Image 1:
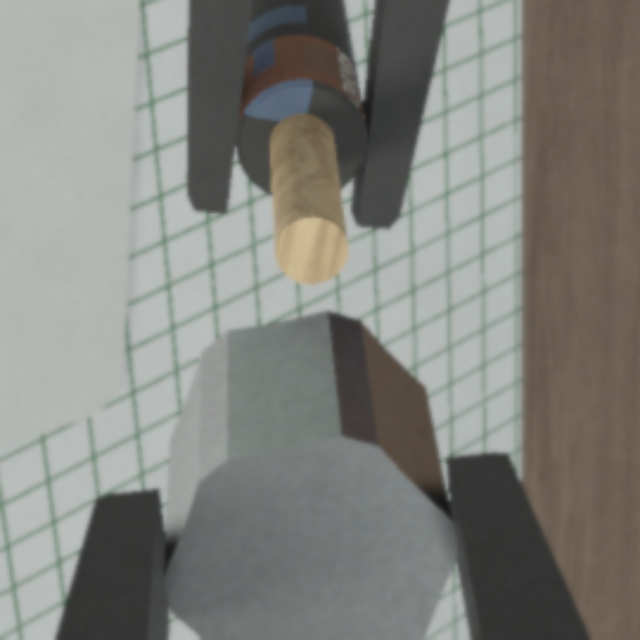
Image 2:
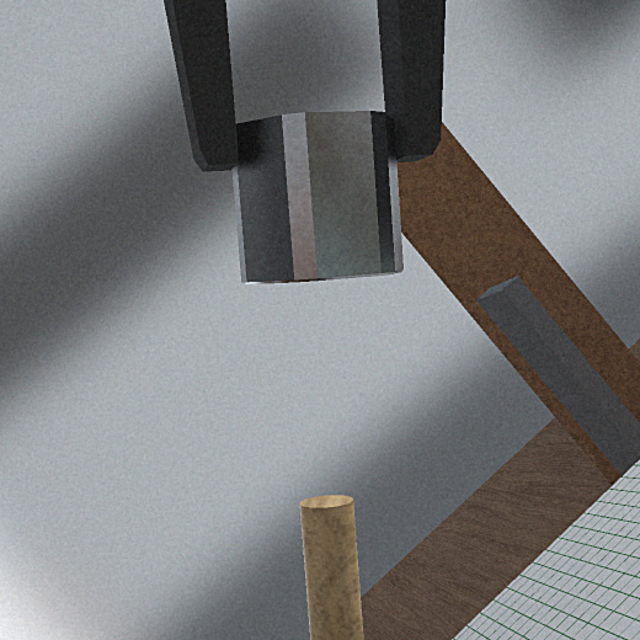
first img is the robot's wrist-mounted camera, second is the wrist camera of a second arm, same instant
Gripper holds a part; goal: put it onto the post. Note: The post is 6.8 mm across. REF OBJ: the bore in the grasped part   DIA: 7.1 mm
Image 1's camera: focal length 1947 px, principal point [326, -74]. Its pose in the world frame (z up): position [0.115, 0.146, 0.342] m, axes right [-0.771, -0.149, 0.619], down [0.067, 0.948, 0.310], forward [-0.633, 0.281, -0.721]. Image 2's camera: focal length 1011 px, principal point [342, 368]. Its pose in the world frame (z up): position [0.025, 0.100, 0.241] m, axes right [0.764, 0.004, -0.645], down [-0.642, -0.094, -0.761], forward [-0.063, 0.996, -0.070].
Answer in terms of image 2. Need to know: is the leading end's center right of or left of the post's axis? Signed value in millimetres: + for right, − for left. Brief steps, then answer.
Leading end at [324, 278], post at [326, 501]
Gap along the axis ≈ 27.9 mm
Pushed straight on, it lands at [340, 497]
Its miss has a component of 14.3 px right
Scale that way ≈ 7.9 px/mm
Offset = 14.3 / 7.9 = 1.8 mm
So: 1.8
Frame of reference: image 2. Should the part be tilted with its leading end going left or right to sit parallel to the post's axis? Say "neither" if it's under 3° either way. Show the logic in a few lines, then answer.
Leading end at [324, 278]
10 mm back along its center line: [318, 197]
If it were straight, that would be at [317, 197]
The difference has a component of 0.1 px right
At about 8.08 px/mm, that's 0.1 / 8.08 = 0.0 mm
Its rear end leans asin(0.0 / 10) = 0° that way
So: neither
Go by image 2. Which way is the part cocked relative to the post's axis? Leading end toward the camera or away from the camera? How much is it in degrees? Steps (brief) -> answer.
If it were straight, the part would be seen about 90° from end-on
It's seen about 88° from end-on
Its rear end leans 90 - 88 = 2° toward the camera, so its leading end points away from the camera
So: Away, 2°
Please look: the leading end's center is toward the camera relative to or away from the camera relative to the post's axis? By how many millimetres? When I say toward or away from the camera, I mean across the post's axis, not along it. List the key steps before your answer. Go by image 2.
Image 2: leading end at [324, 278], post at [326, 501]
Image 1: leading end at [301, 426], post at [311, 250]
Let g be the gap along the axis, d the offset away from image 2's camera, and s the offset to the right in image 2
s ≈ 1.8 mm
In image 2 it looks 27.5 mm out along the axis: 0.98 g + 0.22 d = 27.5
In image 1 it looks 13.5 mm out along the axis: 0.45 g + 0.88 d - 0.18 s = 13.5
Solving: g = 27.7 mm, d = 1.5 mm
So: Away, 1.5 mm
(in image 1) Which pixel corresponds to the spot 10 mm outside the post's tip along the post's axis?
[316, 302]
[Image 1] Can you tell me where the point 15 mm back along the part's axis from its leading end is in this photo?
[309, 534]
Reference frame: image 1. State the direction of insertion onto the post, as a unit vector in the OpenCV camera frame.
[-0.05, -0.29, 0.96]
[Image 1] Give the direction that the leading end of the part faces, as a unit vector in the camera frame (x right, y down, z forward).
[-0.05, -0.27, 0.96]
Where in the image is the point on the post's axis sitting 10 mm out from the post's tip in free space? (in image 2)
[320, 422]
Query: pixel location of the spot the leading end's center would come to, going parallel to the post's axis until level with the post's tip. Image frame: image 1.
[290, 264]
